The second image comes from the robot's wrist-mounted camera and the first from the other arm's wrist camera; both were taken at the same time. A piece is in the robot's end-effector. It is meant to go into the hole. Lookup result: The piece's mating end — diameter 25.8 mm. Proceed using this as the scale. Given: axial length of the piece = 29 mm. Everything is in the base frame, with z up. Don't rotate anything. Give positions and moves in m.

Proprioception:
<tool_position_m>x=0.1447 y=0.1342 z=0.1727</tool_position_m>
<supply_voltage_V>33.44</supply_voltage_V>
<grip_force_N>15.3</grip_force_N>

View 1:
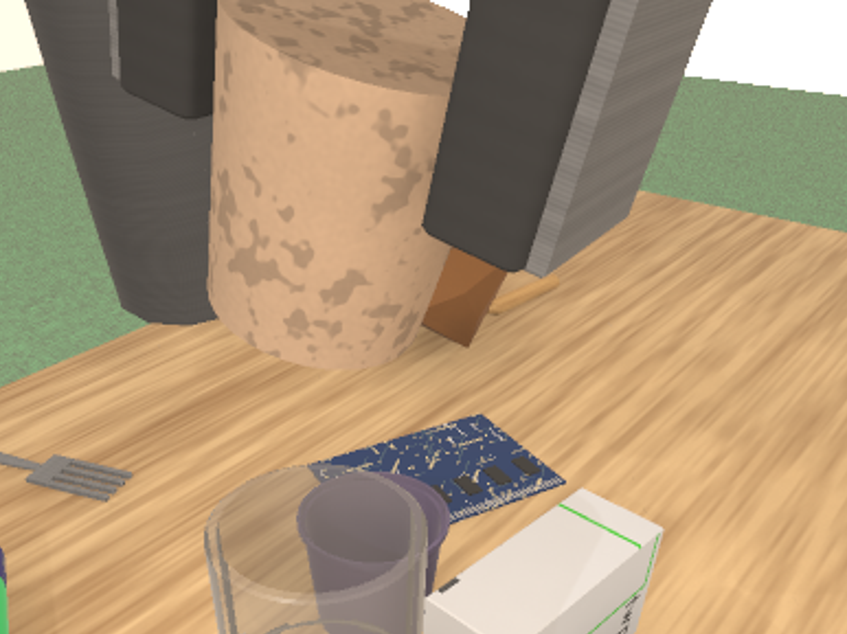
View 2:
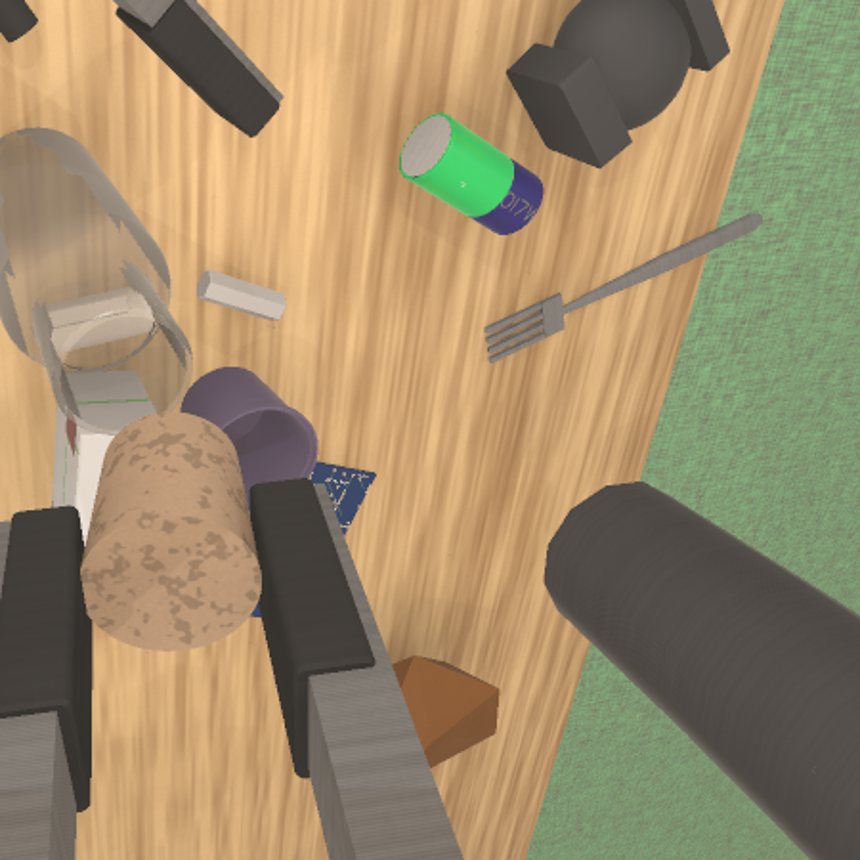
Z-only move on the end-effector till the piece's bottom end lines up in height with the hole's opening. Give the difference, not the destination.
x=0.0000 y=0.0000 z=-0.0292
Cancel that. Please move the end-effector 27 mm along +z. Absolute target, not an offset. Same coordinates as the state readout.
x=0.1447 y=0.1342 z=0.1997
